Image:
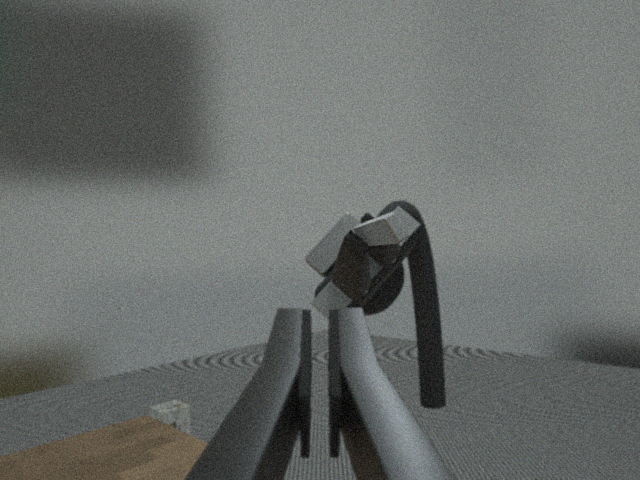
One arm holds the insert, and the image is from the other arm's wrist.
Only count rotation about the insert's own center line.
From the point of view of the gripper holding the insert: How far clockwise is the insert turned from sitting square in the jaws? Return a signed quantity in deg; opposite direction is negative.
-15
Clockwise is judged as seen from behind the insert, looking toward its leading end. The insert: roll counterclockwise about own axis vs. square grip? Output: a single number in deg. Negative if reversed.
15
